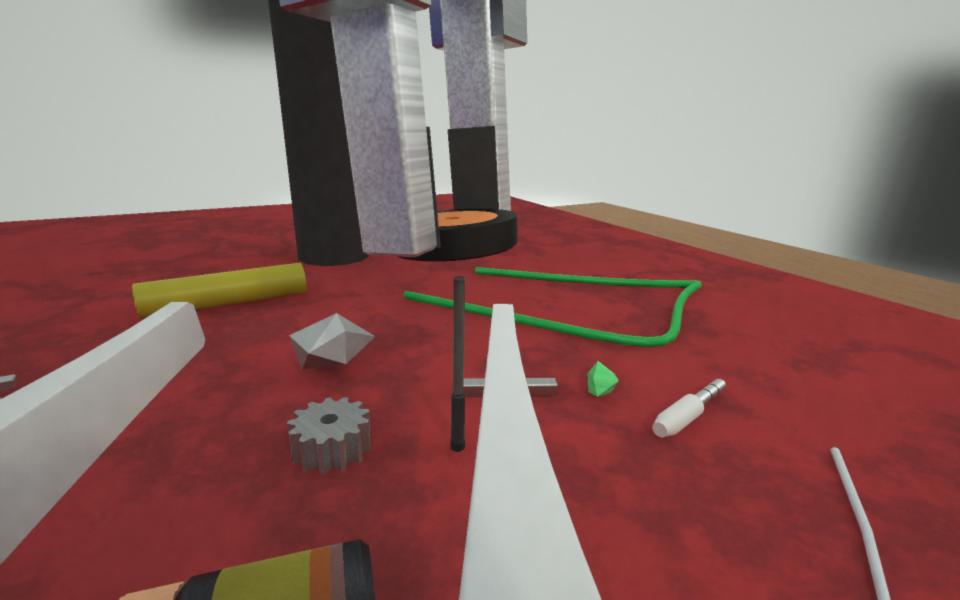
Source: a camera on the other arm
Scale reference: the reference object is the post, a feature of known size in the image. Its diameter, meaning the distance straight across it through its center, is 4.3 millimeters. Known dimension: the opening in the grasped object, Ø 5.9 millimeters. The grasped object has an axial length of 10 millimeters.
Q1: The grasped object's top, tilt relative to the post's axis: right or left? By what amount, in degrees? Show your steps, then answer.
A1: Bottom at (454, 246)
10 mm back along its center line: (452, 218)
If it were straight, that would be at (454, 218)
The difference has a component of 2.4 px left
At about 2.85 px/mm, that's 2.4 / 2.85 = 0.8 mm
Its top leans asin(0.8 / 10) = 5° that way, so its bottom points right
Answer: Left, 5 degrees
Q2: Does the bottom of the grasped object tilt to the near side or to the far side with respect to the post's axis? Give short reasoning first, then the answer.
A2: Bottom at (454, 246)
10 mm back along its center line: (452, 218)
If it were straight, that would be at (454, 218)
The difference has a component of 0.3 px to the far side
At about 0.59 px/mm, that's 0.3 / 0.59 = 0.5 mm
Its top leans asin(0.5 / 10) = 3° that way, so its bottom points to the near side
Answer: Near side
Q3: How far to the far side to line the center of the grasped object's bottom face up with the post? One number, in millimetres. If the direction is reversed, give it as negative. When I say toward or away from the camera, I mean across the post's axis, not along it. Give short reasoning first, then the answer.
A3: Bottom at (454, 246), post at (459, 277)
Gap along the axis ≈ 11.3 mm
Pushed straight on, it lands at (454, 276)
Its miss has a component of 0.7 px to the far side
Scale that way ≈ 0.86 px/mm
Offset = 0.7 / 0.86 = 0.8 mm
Answer: -0.8
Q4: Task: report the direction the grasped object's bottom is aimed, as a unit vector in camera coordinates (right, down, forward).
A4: [0.06, 0.95, 0.31]
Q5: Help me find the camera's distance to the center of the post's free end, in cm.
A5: 17.8 cm
